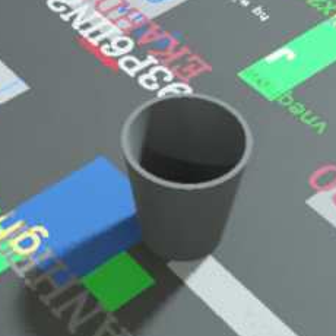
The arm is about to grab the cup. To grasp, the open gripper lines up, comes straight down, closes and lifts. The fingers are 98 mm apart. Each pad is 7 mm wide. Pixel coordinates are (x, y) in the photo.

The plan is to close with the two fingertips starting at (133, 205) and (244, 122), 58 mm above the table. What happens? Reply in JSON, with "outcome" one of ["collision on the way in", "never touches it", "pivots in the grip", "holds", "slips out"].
{"outcome": "holds"}
